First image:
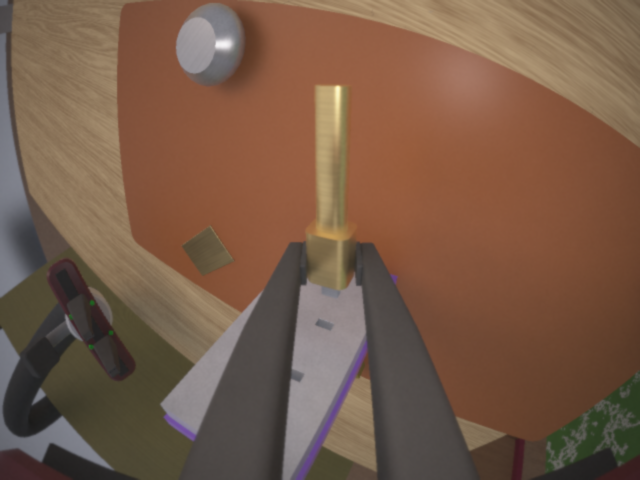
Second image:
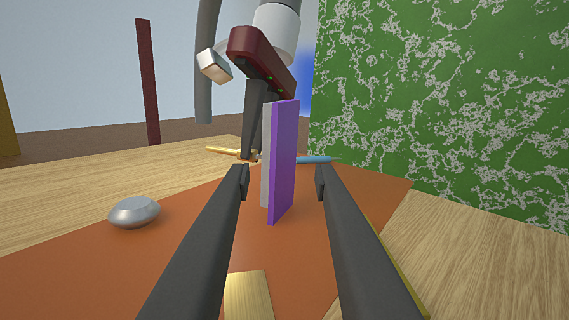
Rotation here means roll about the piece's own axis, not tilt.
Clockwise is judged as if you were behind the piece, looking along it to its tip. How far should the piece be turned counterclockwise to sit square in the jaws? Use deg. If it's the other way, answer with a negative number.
22.1
